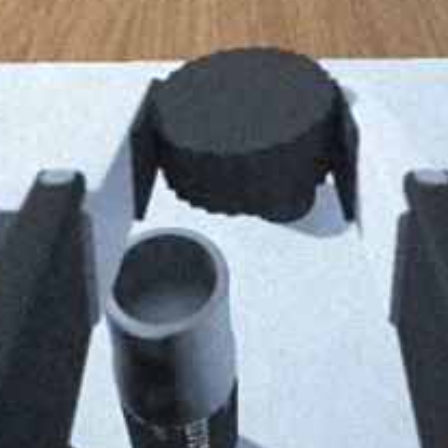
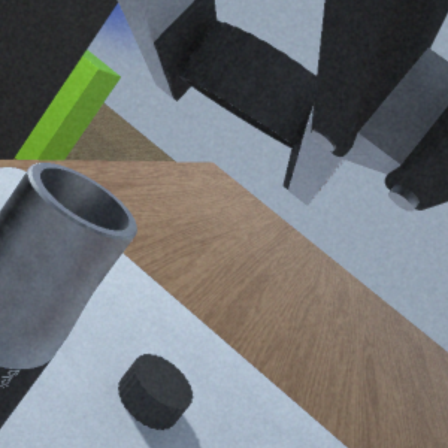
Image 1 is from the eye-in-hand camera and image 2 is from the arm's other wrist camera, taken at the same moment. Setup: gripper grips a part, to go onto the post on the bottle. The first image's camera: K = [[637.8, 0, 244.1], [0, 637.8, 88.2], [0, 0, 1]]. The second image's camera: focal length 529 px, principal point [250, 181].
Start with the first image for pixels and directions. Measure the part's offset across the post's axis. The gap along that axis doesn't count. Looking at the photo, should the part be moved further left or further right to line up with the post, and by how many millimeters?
Further left, 21.0 mm
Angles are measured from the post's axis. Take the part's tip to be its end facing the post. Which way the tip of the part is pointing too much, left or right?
It points too much to the right.
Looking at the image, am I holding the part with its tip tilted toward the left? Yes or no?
No
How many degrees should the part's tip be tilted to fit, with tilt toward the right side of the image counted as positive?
-6.1°
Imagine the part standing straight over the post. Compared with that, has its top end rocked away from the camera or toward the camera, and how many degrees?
Away from the camera, 6.0 degrees.
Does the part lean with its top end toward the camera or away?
away
